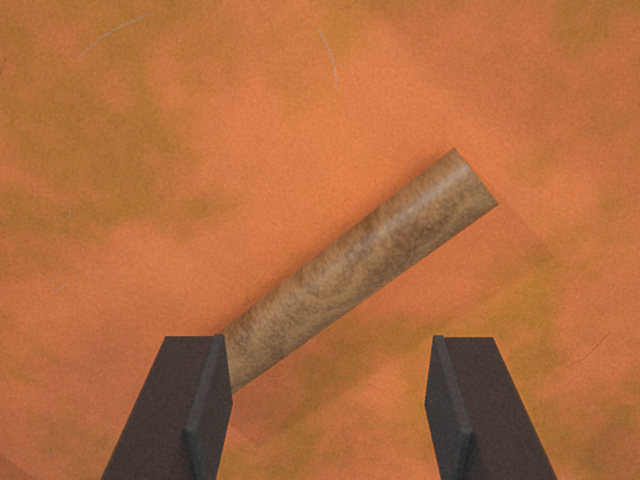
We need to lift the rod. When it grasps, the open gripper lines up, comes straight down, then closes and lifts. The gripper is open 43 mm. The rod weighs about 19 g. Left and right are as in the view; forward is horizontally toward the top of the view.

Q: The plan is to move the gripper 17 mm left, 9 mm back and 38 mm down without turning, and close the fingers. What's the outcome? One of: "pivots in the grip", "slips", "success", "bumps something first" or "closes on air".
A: bumps something first

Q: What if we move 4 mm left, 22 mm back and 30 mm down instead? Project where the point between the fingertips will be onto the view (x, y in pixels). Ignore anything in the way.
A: [315, 355]

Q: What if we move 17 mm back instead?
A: [327, 426]

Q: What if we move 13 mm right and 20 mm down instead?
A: [380, 313]
